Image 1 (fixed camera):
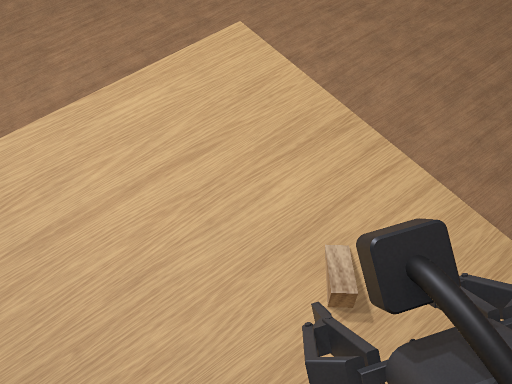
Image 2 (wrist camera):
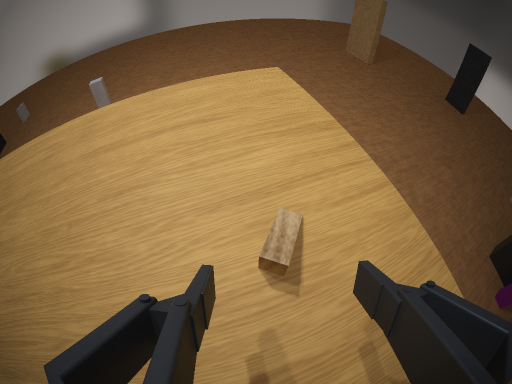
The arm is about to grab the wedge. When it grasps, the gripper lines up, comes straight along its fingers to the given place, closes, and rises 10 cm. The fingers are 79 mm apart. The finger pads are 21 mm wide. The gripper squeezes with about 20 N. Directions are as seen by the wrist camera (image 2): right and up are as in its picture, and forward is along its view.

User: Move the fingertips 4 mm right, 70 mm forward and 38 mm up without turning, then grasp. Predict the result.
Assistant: The fingers miss it, and close on air.

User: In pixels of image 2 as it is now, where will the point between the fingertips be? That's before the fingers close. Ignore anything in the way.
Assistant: (282, 204)

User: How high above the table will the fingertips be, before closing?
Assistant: 33 mm
